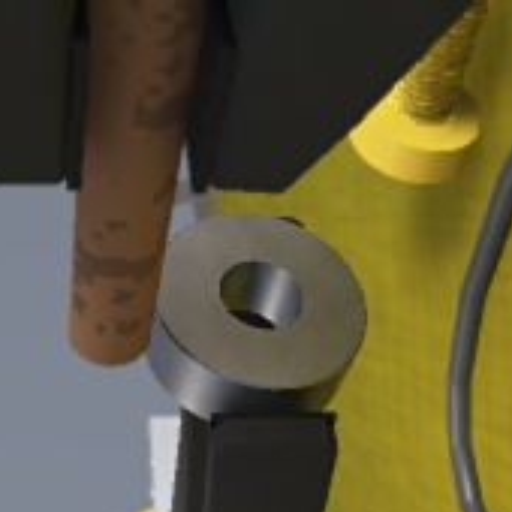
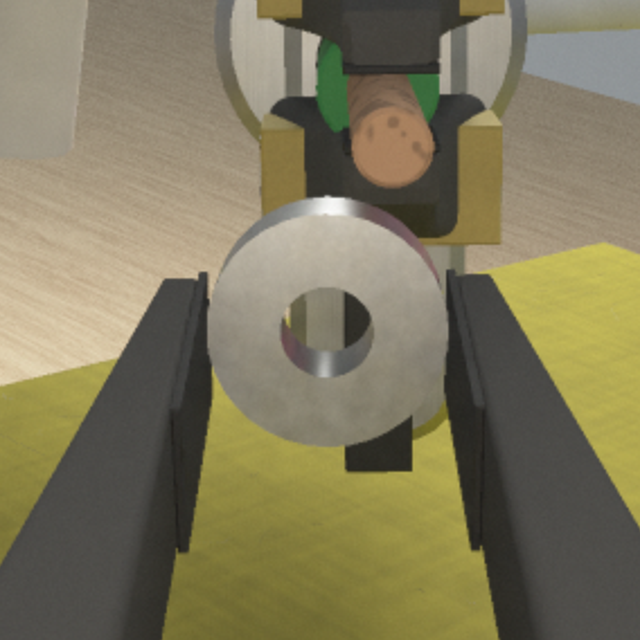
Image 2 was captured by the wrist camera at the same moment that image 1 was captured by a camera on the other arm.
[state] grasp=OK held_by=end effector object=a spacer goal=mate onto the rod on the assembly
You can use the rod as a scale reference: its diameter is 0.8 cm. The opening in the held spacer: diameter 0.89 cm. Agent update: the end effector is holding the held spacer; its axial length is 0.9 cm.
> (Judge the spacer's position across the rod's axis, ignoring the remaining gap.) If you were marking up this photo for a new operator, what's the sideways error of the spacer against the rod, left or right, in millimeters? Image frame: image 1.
Right, 14 mm
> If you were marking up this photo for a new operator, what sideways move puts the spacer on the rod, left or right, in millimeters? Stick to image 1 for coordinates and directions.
Left, 14 mm
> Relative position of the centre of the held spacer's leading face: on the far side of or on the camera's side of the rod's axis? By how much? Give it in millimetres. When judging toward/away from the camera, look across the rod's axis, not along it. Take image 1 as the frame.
10 mm to the far side
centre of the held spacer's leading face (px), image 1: (261, 294)
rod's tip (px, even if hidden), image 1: (109, 336)
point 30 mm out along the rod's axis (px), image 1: (93, 473)
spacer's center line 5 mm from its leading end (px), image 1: (252, 321)
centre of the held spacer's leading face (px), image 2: (328, 309)
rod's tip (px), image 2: (392, 148)
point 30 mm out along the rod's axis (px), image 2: (407, 207)
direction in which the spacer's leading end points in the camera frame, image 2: [0.03, -0.26, 0.96]
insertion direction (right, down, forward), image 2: [0.02, -0.27, 0.96]
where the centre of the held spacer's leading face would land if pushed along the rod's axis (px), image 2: (328, 307)
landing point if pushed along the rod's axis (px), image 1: (262, 290)
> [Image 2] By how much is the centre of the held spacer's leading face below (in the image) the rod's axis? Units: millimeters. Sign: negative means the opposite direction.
16
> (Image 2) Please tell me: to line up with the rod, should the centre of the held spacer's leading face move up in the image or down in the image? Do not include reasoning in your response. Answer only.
up
